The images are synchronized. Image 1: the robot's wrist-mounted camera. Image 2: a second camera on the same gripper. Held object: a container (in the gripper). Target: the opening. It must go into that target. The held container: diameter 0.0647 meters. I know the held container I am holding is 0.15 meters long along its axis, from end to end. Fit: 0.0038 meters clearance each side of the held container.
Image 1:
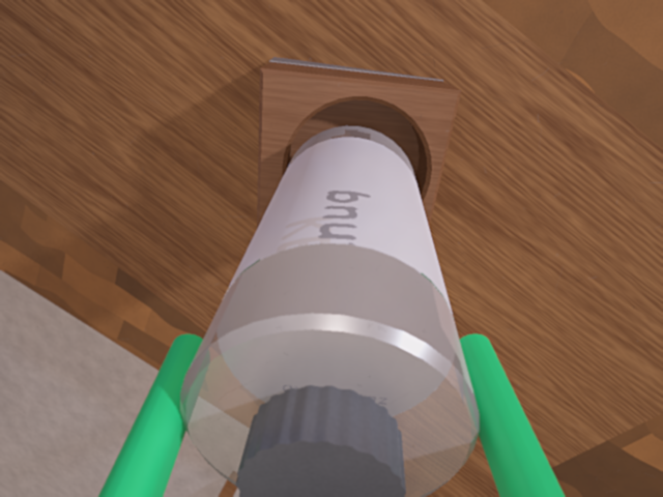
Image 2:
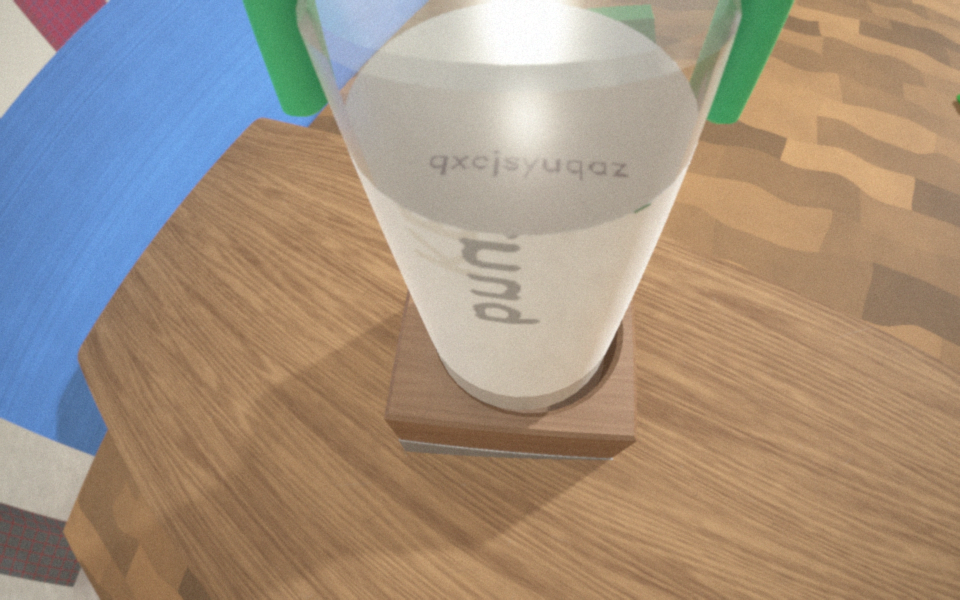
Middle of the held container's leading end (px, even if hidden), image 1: (349, 190)
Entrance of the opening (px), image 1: (356, 174)
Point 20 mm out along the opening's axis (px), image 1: (359, 188)
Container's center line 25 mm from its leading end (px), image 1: (347, 211)
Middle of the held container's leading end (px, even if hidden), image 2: (521, 326)
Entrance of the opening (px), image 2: (529, 322)
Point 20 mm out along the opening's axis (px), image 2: (534, 298)
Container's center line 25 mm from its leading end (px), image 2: (522, 296)
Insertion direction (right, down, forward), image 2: [0.00, 0.47, 0.88]
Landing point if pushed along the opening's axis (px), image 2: (520, 334)
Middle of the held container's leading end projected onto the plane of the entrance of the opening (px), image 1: (349, 184)
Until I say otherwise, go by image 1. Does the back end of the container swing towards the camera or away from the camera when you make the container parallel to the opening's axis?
Towards
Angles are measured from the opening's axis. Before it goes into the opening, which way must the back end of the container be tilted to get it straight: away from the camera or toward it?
The back end must be tilted 2° toward the camera.
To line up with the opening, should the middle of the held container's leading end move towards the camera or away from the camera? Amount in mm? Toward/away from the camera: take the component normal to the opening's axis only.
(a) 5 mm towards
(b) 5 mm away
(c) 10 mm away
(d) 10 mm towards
a
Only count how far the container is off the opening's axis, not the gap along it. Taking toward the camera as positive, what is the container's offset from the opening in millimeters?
-5 mm
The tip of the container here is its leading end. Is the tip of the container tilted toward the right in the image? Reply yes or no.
yes
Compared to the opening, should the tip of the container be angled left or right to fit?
Left.
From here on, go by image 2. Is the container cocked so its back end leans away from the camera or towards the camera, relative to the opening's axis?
Towards
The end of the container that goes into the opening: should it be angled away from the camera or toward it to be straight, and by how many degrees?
Toward the camera, 3°
